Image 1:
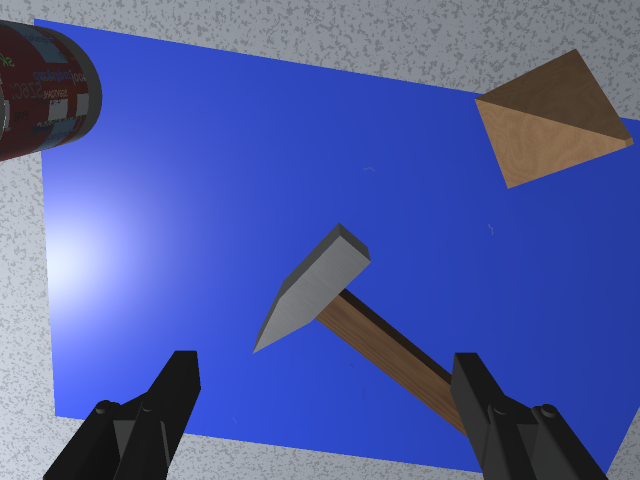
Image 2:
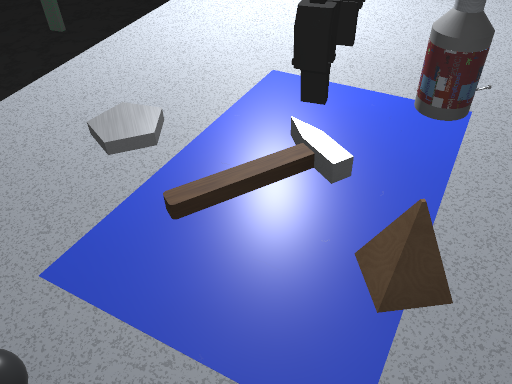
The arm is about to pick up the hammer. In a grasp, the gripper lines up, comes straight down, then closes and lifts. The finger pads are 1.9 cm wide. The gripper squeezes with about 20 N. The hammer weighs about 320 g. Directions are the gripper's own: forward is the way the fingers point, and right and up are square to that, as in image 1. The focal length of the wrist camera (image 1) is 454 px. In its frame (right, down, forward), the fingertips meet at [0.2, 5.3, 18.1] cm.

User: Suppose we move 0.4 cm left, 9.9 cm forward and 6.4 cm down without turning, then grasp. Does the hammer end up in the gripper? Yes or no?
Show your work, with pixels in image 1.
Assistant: Open fingertips: [242, 360] and [397, 361]
Their height above the table: 0.2 cm
Way in: a finger hits the hammer at [402, 362].
Answer: No

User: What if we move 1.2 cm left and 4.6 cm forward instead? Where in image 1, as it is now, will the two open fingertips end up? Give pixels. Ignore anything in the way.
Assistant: [199, 313] and [403, 314]

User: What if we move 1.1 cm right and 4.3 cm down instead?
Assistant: [232, 454] and [466, 457]

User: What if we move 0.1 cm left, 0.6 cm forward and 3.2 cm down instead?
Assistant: [207, 422] and [439, 424]

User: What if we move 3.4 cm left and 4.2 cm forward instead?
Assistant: [151, 317] and [358, 319]

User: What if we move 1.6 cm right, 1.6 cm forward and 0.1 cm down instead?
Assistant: [246, 350] and [480, 351]

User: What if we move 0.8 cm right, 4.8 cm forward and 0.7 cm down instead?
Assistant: [241, 324] and [441, 325]

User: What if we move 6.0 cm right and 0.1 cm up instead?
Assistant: [348, 370] and [604, 372]
